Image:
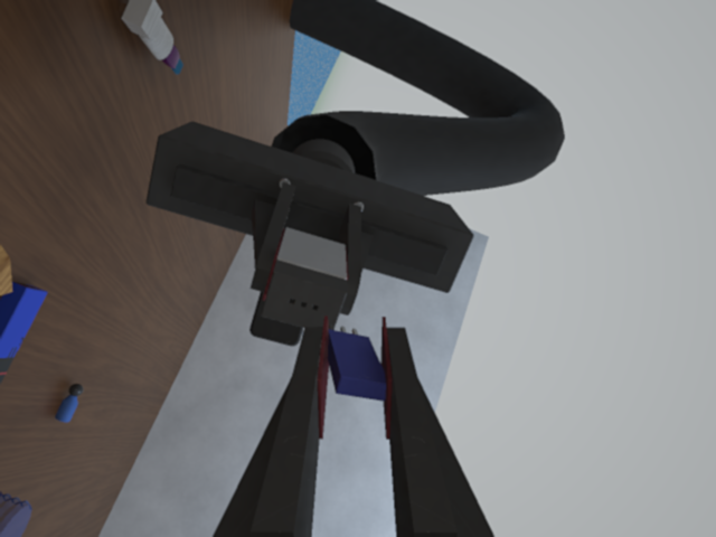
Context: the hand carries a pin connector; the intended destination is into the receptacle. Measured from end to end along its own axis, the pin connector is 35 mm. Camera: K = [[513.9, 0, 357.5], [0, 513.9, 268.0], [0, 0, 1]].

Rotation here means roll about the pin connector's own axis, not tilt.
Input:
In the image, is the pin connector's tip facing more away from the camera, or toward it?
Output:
away
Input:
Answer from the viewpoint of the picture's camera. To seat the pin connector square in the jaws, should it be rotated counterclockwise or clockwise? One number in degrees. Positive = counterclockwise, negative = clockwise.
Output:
+15
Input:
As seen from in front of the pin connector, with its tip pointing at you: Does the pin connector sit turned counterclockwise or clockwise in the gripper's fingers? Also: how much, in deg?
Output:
counterclockwise, 15°
